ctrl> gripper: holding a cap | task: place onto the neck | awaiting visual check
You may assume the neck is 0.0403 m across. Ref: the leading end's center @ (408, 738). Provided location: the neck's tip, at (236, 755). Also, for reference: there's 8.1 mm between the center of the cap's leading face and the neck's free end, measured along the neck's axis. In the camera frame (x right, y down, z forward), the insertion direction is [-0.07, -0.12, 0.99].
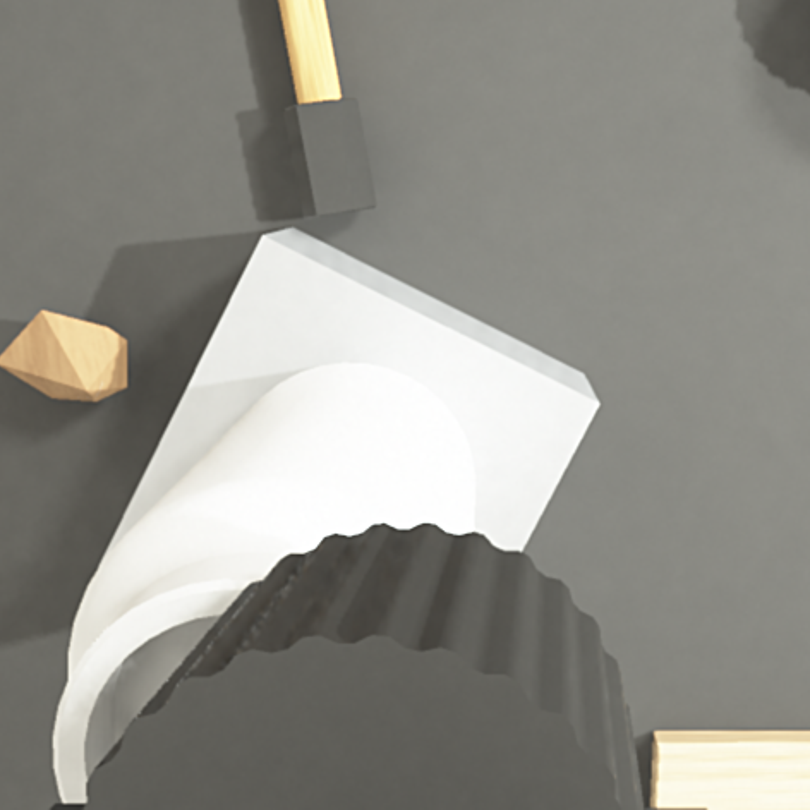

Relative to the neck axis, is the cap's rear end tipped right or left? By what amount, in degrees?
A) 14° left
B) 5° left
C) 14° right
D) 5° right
B
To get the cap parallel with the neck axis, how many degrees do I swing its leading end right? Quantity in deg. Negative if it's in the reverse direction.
-5
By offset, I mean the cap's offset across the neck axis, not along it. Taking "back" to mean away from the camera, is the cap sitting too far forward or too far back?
too far forward
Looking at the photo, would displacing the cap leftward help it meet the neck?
Yes
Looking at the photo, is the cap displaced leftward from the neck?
No
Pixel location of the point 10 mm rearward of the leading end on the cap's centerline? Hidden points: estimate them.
(393, 791)
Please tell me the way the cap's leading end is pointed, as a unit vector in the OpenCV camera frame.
[0.00, -0.08, 1.00]
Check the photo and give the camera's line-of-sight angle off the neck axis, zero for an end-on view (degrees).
32
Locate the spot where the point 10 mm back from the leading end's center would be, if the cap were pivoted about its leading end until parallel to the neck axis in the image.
(401, 794)
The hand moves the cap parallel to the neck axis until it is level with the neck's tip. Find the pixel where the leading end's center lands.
(413, 700)
